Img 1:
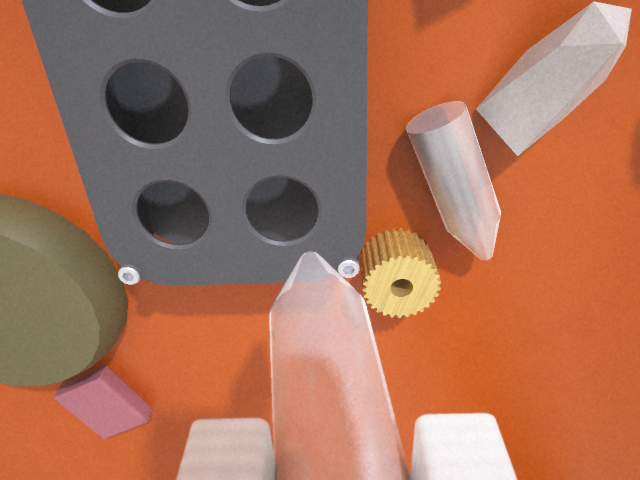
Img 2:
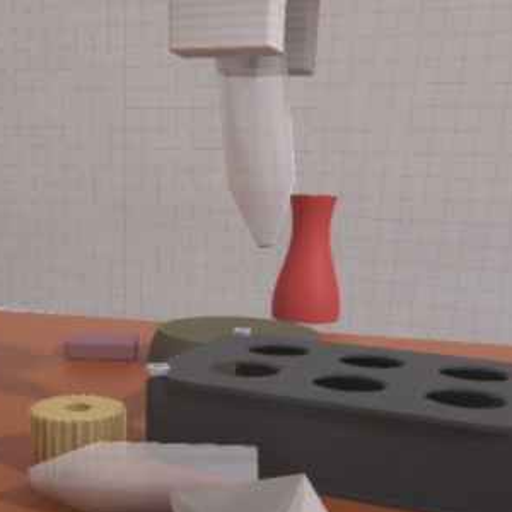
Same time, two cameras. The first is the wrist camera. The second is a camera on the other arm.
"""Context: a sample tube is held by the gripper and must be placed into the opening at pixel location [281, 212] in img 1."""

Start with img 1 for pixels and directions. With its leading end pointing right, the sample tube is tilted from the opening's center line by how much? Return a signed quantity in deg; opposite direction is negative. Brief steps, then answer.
Leading end at (310, 259)
30 mm back along its center line: (327, 377)
If it were straight, that would be at (304, 364)
The difference has a component of 24.2 px right
At about 6.15 px/mm, that's 24.2 / 6.15 = 3.9 mm
Its rear end leans asin(3.9 / 30) = 7° that way, so its leading end points left
Final answer: -7
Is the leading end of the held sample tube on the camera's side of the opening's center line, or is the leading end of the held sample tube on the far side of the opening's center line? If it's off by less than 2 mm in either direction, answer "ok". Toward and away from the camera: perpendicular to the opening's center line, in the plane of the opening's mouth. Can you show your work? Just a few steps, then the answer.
Img 1: leading end at (310, 259), opening at (281, 212)
Img 2: leading end at (266, 246), opening at (244, 367)
Let g be the gap along the axis, d the offset away from img 1's camera, and s the offset to the right in img 1
s ≈ 8.3 mm
In img 1 it looks 9.0 mm out along the axis: 0.48 g + 0.87 d - 0.05 s = 9.0
In img 2 it looks 33.6 mm out along the axis: 0.97 g + 0.12 d - 0.2 s = 33.6
Solving: g = 37.6 mm, d = -9.9 mm
Final answer: camera's side
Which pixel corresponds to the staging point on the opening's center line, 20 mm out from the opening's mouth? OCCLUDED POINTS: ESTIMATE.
(275, 249)
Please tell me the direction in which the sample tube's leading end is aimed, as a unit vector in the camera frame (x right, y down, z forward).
[-0.11, -0.61, 0.78]
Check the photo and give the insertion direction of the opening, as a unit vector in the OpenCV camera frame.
[0.01, -0.53, 0.85]
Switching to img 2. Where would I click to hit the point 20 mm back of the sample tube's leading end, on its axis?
(259, 169)
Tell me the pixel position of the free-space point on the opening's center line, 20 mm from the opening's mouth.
(247, 302)
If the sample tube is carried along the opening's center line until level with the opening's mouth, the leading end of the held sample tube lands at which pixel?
(259, 377)
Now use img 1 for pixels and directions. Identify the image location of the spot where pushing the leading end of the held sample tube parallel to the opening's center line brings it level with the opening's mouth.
(314, 185)
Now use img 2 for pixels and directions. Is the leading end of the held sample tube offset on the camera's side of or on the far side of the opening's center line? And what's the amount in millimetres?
12.0 mm to the camera's side
